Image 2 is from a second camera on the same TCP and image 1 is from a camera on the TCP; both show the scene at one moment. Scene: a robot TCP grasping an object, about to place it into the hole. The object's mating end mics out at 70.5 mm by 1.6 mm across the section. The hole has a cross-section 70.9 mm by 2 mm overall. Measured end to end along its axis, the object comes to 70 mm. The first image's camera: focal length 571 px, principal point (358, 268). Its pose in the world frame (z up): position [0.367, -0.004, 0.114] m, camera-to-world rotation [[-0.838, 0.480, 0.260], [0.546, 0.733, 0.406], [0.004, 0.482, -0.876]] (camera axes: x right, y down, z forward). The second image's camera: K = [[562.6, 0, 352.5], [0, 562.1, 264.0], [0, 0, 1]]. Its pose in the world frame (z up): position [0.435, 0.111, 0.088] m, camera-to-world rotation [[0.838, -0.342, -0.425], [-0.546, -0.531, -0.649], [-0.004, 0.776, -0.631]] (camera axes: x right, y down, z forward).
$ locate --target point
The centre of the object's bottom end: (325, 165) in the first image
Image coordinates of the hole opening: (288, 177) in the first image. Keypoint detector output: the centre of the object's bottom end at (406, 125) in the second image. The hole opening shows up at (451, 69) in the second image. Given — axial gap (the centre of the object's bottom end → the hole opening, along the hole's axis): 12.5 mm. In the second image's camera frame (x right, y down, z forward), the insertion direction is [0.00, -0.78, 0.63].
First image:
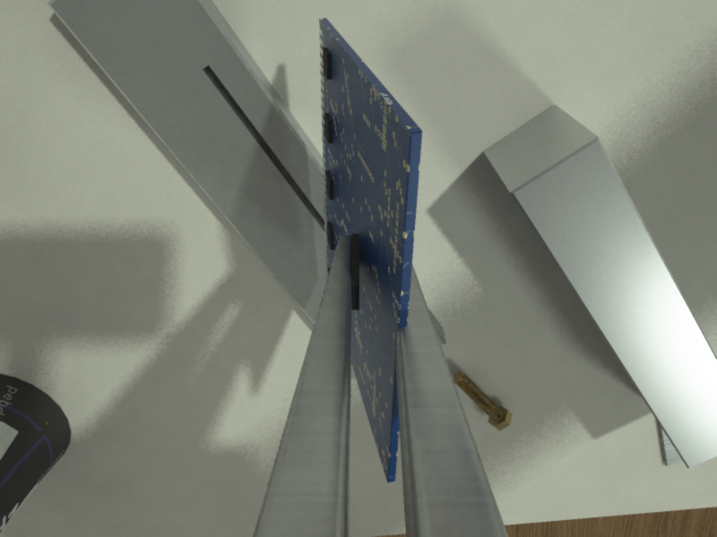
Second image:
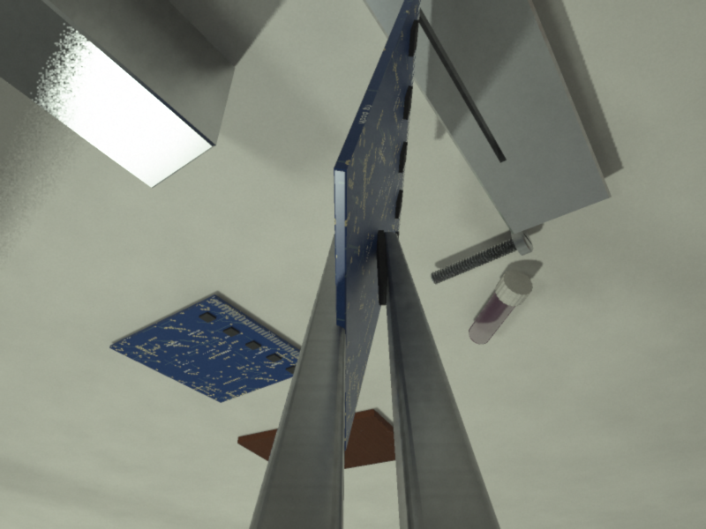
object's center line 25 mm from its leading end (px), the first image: (345, 212)
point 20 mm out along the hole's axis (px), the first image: (279, 204)
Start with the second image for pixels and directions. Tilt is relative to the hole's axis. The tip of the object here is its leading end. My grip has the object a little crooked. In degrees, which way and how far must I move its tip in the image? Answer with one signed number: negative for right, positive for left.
11°
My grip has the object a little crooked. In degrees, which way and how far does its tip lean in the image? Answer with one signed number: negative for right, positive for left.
-11°
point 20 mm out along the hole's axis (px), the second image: (460, 118)
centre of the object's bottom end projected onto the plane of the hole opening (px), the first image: (328, 151)
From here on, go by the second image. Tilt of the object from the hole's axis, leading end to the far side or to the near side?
far side
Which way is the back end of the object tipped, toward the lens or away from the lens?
Toward the lens
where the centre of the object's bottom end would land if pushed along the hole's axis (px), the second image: (403, 96)
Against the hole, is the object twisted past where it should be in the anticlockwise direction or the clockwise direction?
clockwise
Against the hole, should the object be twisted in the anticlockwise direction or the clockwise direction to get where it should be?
anticlockwise
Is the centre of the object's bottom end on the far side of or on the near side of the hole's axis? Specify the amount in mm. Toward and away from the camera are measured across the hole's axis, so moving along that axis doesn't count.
far side, 5.0 mm
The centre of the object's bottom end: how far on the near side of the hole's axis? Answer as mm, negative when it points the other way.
-5.0
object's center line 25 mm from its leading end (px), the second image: (388, 185)
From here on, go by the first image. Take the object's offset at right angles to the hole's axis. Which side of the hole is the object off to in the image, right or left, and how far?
Right, 9.1 mm
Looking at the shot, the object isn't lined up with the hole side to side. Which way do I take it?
Left
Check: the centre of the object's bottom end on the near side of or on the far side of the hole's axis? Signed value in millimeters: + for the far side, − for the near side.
-10.3
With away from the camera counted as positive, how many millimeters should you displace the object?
10.3 mm
